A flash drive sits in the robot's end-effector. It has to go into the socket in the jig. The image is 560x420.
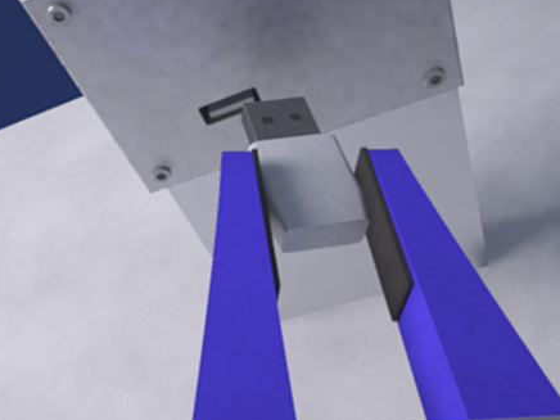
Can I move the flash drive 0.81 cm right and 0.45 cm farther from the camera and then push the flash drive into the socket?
Not yet. That move goes the wrong way. Swing the flash drive's rear end 7.5° left and 5.0° closer to the camera, pivoting on its leading end. Twist it 24.3° counterclockwise, as seen from its rear end. Move the flash drive 0.81 cm left and 0.45 cm farther from the camera. Then slide it straight in.
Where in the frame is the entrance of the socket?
(230, 106)
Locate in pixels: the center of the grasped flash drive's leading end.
(272, 108)
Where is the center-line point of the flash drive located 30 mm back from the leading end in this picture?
(321, 227)
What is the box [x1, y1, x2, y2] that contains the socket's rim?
[197, 86, 263, 126]
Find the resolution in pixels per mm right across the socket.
4.9
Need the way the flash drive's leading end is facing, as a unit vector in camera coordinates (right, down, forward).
[-0.16, -0.75, 0.65]
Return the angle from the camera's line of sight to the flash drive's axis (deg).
43.9°
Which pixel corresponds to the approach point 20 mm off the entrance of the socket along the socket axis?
(239, 171)
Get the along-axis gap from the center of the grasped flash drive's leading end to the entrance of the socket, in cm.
0.88 cm
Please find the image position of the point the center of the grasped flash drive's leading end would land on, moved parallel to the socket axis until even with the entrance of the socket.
(266, 81)
